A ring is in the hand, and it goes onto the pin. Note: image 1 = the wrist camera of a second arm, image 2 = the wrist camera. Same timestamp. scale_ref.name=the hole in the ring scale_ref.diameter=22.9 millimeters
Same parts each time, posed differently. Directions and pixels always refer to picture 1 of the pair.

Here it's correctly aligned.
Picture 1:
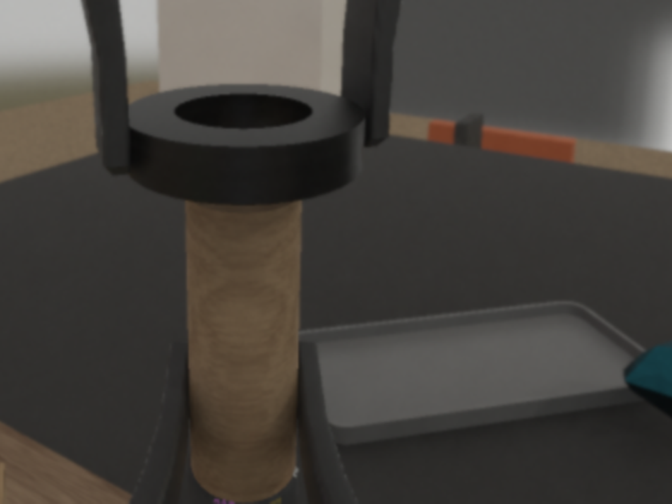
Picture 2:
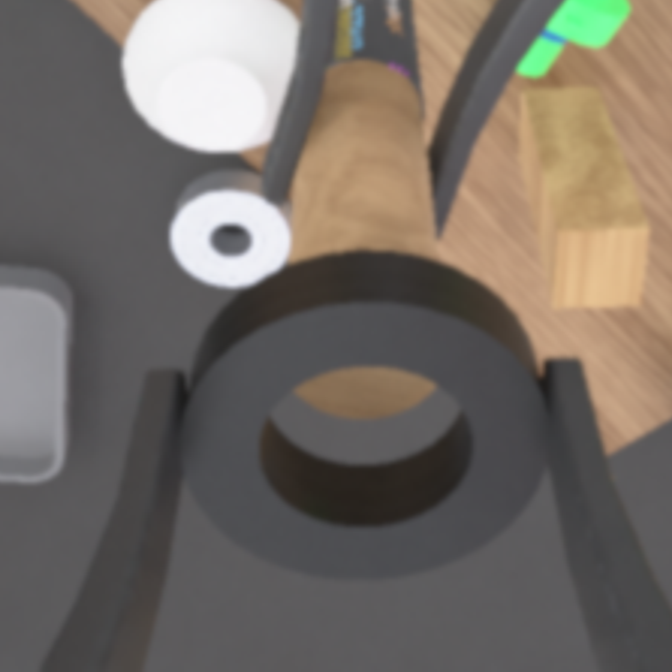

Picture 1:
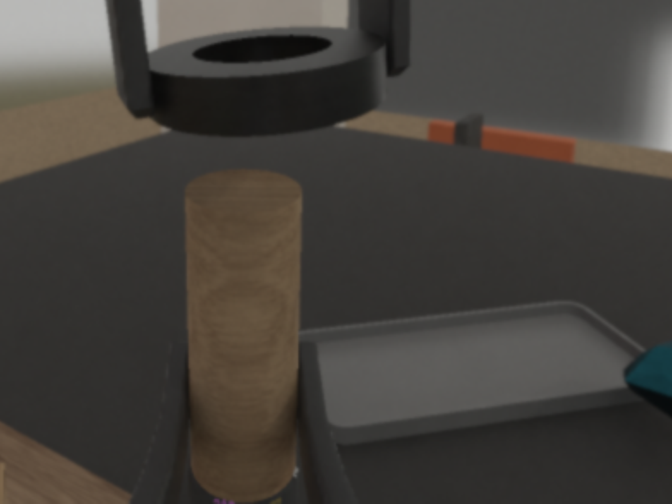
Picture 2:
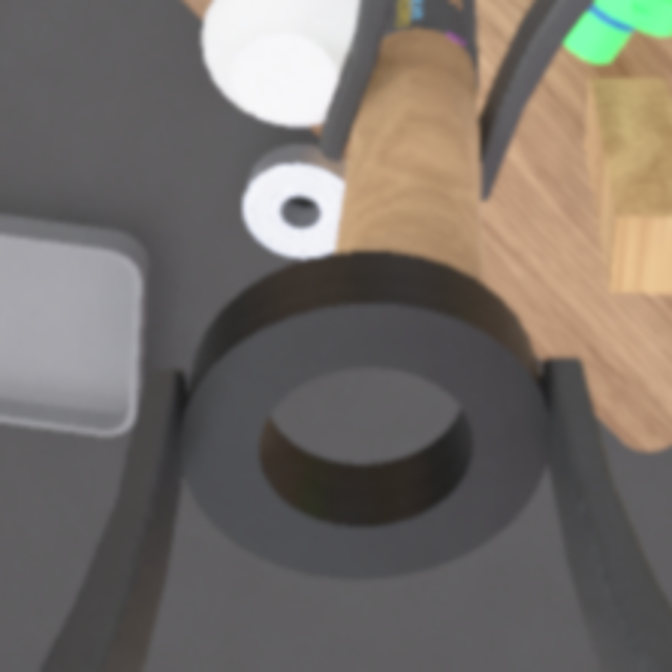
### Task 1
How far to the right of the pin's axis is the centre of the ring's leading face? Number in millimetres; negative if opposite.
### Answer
3.7
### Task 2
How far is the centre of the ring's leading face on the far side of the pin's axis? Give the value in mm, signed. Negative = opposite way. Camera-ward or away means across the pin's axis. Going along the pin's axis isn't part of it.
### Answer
1.7
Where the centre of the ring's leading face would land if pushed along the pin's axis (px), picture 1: [265, 185]

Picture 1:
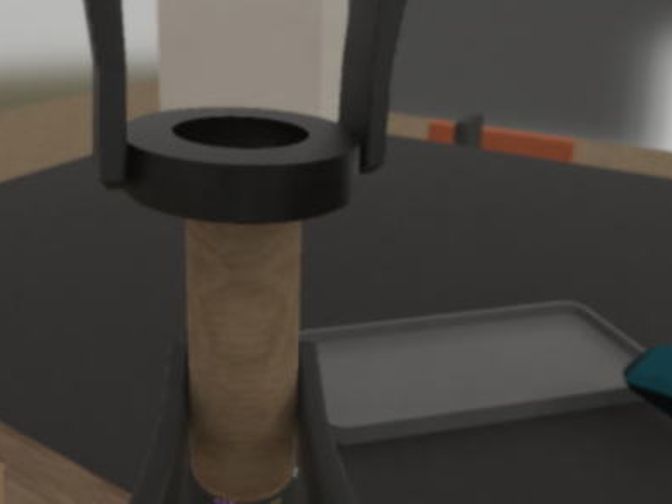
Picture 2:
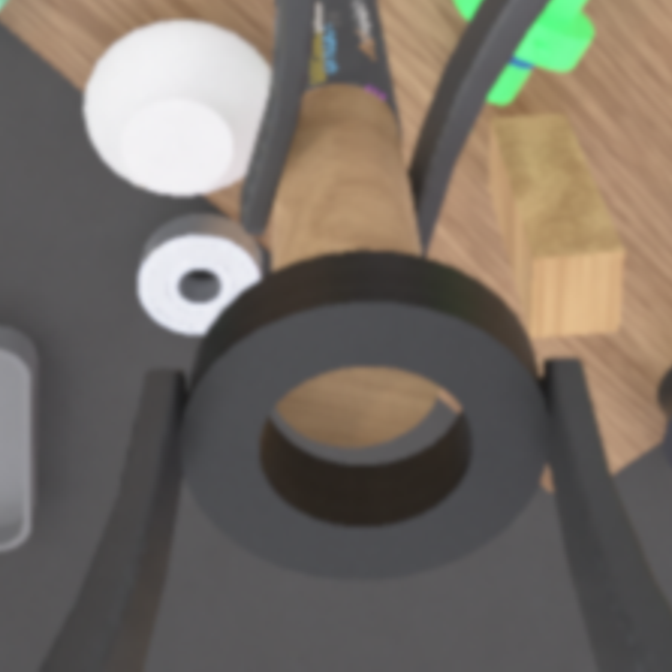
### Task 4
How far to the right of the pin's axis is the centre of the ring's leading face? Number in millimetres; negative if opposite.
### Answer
-0.8
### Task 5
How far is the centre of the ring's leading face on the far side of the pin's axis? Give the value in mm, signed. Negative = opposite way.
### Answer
-0.3
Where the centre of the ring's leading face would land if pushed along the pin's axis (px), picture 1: [238, 189]

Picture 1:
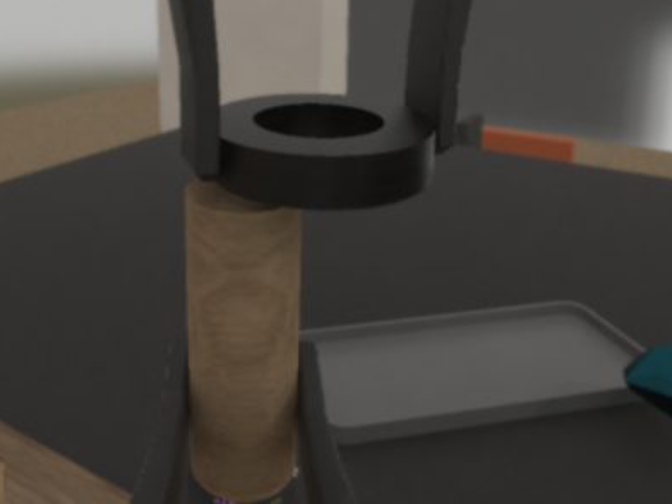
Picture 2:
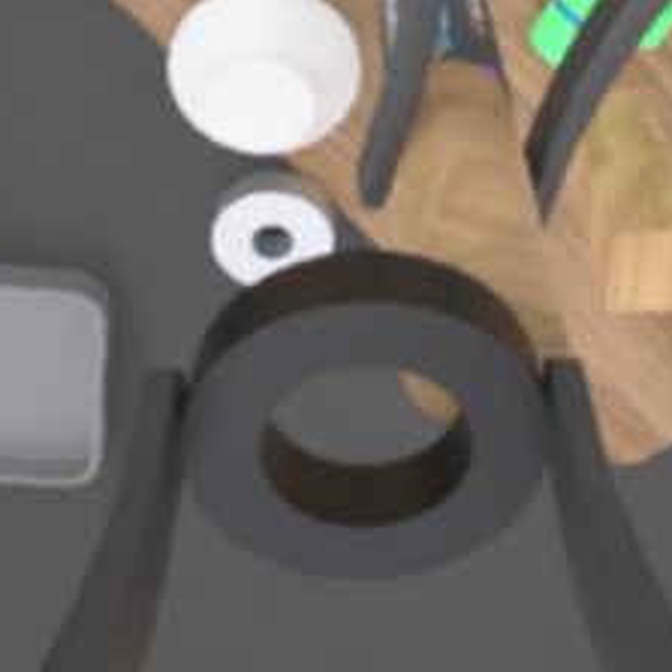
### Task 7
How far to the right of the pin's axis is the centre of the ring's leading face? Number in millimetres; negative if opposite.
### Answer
12.6
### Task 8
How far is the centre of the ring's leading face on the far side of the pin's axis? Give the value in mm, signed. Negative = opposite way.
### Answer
6.4
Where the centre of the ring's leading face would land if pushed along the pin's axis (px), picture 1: [316, 177]
